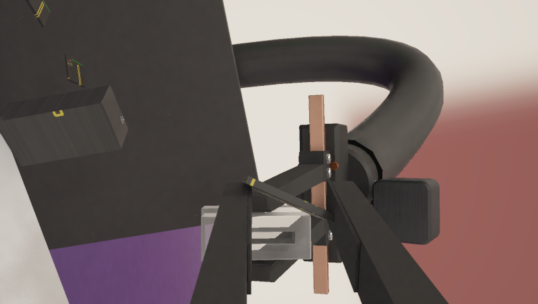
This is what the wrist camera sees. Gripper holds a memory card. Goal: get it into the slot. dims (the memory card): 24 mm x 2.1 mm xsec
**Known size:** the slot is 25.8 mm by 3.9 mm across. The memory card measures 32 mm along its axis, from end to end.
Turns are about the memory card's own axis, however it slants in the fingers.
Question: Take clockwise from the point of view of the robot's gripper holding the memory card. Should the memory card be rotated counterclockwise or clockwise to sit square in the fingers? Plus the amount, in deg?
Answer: 24 degrees counterclockwise
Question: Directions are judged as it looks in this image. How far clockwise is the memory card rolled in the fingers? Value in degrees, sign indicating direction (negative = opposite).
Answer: 24
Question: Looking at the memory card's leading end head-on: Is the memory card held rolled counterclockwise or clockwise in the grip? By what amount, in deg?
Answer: 24 degrees counterclockwise
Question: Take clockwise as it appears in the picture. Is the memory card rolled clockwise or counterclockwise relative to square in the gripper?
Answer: Clockwise
